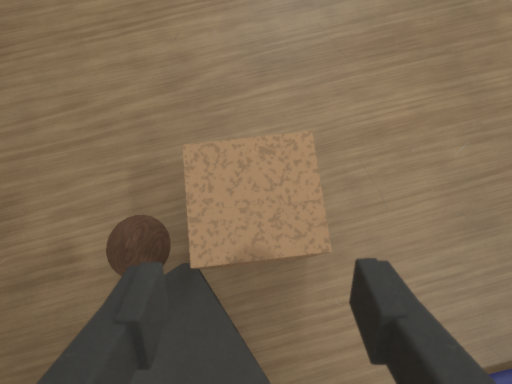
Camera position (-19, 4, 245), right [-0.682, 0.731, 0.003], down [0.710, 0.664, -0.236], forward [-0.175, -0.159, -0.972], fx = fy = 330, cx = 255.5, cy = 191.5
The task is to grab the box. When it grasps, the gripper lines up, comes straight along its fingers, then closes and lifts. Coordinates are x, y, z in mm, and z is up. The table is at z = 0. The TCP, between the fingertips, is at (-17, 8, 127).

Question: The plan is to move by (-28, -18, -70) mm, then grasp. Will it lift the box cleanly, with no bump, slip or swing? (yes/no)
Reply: no
